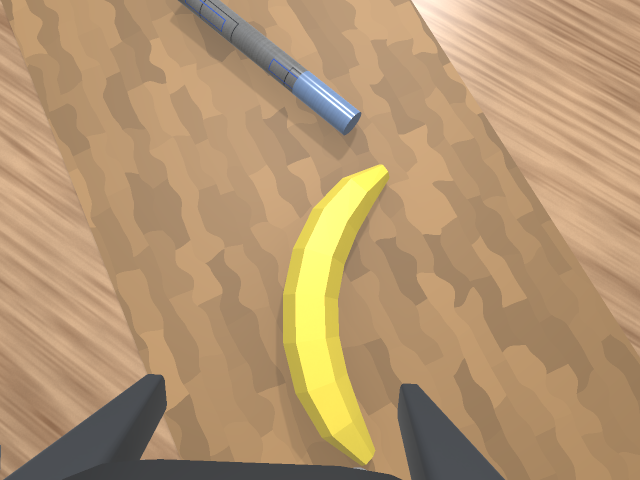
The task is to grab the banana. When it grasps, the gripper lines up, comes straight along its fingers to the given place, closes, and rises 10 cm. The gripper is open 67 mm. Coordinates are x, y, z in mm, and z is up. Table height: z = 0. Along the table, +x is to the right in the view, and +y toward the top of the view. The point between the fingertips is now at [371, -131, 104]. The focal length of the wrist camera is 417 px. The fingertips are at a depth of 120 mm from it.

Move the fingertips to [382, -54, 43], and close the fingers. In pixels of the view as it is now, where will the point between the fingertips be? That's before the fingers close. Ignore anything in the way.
[320, 202]

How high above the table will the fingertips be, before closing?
43 mm

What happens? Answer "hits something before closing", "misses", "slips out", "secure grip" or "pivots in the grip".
misses

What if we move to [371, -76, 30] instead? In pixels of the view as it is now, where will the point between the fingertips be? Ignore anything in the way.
[297, 253]

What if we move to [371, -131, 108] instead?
[279, 398]

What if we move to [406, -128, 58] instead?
[381, 370]

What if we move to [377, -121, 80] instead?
[307, 354]

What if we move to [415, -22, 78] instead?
[401, 102]

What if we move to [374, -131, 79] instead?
[296, 385]

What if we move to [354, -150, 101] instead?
[221, 463]

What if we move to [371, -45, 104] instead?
[287, 121]
